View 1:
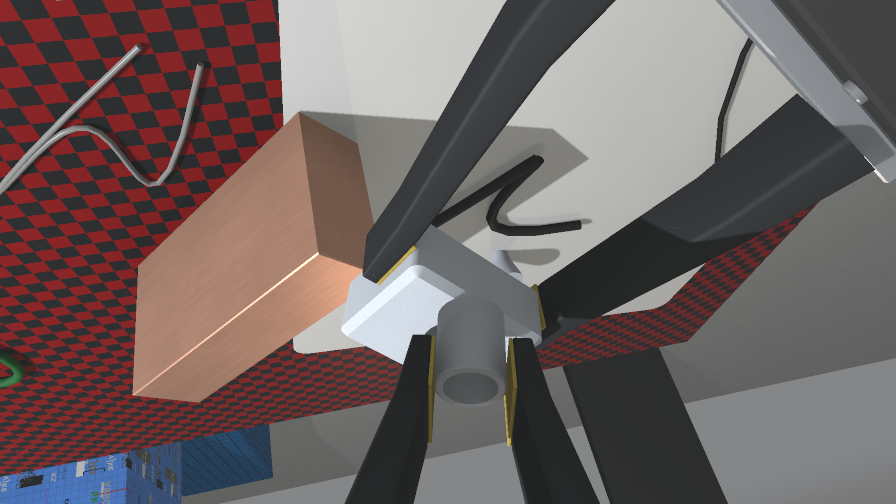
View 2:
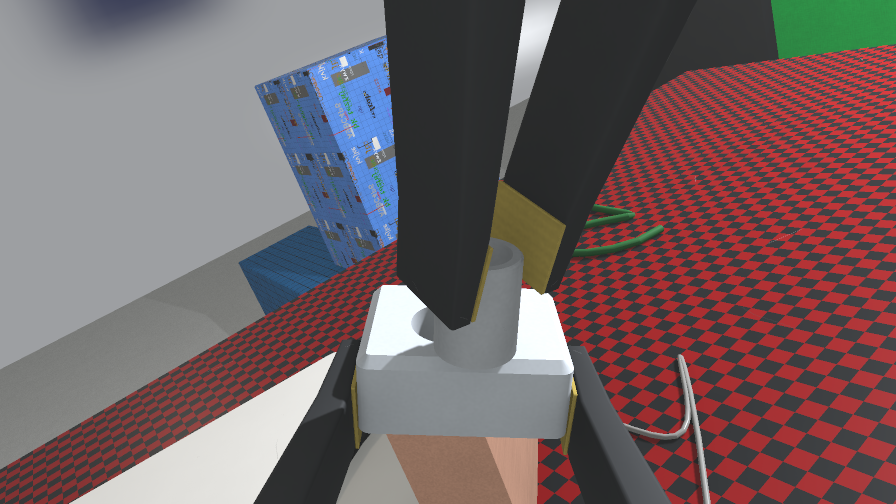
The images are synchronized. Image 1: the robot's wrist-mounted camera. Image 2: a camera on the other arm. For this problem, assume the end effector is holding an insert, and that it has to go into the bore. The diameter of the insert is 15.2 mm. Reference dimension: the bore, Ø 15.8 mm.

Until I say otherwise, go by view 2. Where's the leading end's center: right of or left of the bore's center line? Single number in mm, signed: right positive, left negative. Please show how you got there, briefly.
Leading end at (474, 345), bore at (450, 322)
Gap along the axis ≈ 1.9 mm
Pushed straight in, it lands at (474, 354)
Its miss has a component of 25.6 px right
Scale that way ≈ 5.16 px/mm
Offset = 25.6 / 5.16 = 5.0 mm
Answer: 5.0
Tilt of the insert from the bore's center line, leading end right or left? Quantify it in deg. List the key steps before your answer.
Leading end at (474, 345)
10 mm back along its center line: (477, 297)
If it were straight, that would be at (477, 297)
The difference has a component of 0.0 px left
At about 5.64 px/mm, that's 0.0 / 5.64 = 0.0 mm
Its tail end leans asin(0.0 / 10) = 0° that way
Answer: 0 deg
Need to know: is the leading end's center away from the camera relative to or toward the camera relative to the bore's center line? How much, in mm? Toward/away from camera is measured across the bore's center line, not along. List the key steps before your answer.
View 2: leading end at (474, 345), bore at (450, 322)
View 1: leading end at (470, 318), bore at (454, 342)
Let g be the gap along the axis, d the offset away from view 2's camera, and s the offset to the right in view 2
s ≈ 5.0 mm
In view 2 it looks -4.1 mm out along the axis: 0.86 g + 0.51 d - 0.01 s = -4.1
In view 1 it looks 3.5 mm across the axis (right is positive): -0.66 d - 0.75 s = 3.5
Solving: g = 1.8 mm, d = -11.0 mm
Answer: Toward, 11.0 mm
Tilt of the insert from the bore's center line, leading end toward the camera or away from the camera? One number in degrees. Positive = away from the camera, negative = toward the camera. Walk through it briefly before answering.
Leading end at (474, 345)
10 mm back along its center line: (477, 297)
If it were straight, that would be at (477, 297)
The difference has a component of 0.0 px toward the camera
At about 2.68 px/mm, that's 0.0 / 2.68 = 0.0 mm
Its tail end leans asin(0.0 / 10) = 0° that way
Answer: 0
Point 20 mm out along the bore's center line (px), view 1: (452, 415)
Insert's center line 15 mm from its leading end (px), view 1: (470, 373)
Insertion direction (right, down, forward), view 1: [0.04, -0.69, 0.72]
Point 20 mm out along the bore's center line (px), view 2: (452, 231)
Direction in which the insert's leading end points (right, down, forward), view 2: [-0.02, 0.91, 0.41]
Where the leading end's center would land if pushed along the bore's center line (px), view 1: (470, 312)
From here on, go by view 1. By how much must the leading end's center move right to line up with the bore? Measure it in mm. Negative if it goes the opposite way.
-3.7
